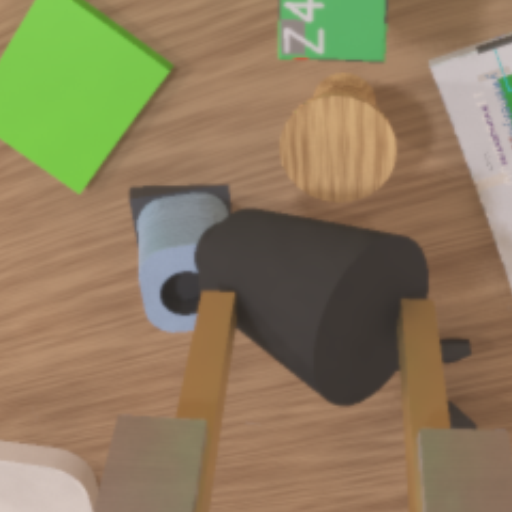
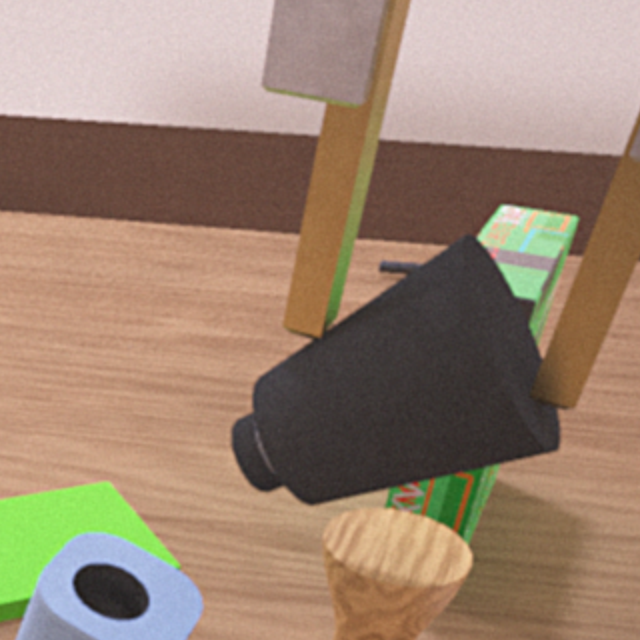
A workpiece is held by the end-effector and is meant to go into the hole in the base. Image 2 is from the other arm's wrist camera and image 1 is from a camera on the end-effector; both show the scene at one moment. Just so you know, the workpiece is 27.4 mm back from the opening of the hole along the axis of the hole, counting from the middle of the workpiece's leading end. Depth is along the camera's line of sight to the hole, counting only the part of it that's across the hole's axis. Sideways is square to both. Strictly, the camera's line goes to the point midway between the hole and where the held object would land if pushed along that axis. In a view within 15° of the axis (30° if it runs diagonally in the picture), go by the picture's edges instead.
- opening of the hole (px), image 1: [186, 293]
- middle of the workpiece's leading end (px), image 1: [217, 250]
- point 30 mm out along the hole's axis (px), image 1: [193, 349]
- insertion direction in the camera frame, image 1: [-0.21, -0.60, 0.77]
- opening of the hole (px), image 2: [111, 591]
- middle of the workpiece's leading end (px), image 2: [252, 456]
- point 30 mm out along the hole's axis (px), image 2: [158, 484]
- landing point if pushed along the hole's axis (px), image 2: [205, 547]
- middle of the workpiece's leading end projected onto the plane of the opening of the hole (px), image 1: [208, 206]
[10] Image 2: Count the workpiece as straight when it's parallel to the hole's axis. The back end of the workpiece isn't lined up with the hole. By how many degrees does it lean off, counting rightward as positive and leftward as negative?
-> +36°
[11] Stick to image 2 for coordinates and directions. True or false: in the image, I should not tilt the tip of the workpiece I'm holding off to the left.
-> True
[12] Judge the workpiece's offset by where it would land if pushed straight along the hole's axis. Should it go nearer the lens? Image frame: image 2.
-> Yes
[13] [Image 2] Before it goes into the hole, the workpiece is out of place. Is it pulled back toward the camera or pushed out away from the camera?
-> Pushed out
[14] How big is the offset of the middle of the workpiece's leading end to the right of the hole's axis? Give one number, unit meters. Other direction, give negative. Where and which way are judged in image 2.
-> 0.0148
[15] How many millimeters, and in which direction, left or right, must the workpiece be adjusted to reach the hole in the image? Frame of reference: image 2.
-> 14.8 mm, left
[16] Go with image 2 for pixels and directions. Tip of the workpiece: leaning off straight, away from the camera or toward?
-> Away
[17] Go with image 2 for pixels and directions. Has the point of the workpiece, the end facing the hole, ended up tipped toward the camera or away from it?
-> Away from it
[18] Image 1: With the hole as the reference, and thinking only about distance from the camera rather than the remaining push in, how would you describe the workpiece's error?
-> Closer to the camera than the target
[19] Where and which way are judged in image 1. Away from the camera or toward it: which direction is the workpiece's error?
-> Toward the camera.
